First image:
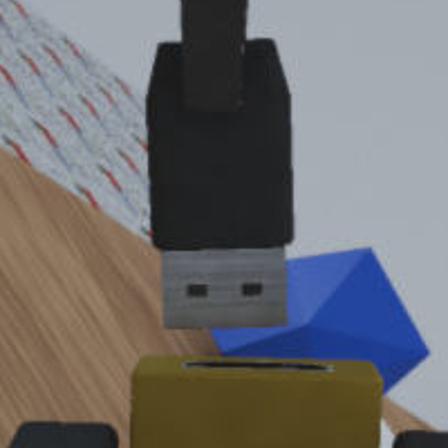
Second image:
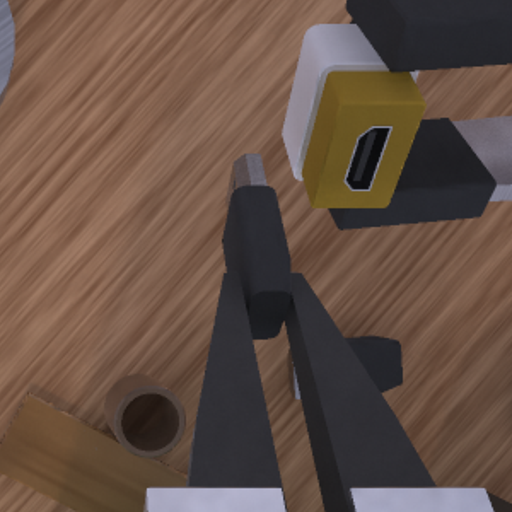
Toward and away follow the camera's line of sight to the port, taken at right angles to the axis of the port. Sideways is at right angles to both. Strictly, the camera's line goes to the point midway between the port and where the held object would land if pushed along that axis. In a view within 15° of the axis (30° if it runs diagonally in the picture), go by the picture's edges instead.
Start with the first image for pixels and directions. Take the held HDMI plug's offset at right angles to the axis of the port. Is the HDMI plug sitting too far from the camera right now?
Yes

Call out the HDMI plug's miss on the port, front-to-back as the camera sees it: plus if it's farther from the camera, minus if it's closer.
+22.5 mm

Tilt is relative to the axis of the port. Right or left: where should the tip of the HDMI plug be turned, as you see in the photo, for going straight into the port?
left

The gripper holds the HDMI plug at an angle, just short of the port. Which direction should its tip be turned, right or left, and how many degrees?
Left, 3 degrees

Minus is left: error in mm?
-3.4 mm

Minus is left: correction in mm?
3.4 mm
